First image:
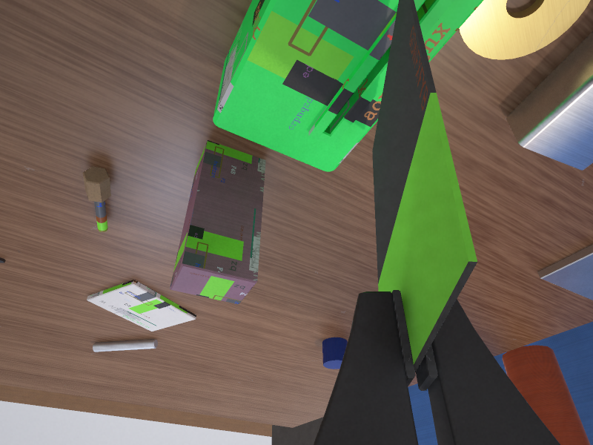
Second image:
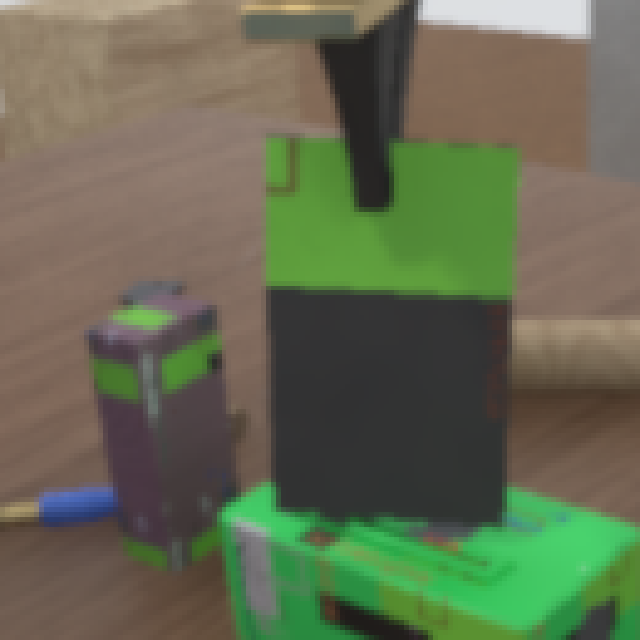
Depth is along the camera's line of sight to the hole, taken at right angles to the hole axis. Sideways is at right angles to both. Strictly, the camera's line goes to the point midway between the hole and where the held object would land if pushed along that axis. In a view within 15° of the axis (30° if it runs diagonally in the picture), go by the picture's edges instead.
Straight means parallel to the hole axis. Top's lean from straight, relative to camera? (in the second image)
4.4° away from the camera.

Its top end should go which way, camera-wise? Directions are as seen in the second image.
Toward the camera.

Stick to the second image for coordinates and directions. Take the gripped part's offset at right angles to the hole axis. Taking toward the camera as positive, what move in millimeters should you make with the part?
-2 mm

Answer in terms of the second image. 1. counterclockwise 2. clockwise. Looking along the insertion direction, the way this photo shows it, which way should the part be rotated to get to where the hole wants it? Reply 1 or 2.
2

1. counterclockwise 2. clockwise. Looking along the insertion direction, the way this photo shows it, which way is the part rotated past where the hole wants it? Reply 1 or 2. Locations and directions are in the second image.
1

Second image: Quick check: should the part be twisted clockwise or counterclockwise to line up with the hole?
clockwise

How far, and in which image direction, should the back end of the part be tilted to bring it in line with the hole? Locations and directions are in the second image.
4.4° to the left

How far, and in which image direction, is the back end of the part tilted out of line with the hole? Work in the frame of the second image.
4.4° to the right
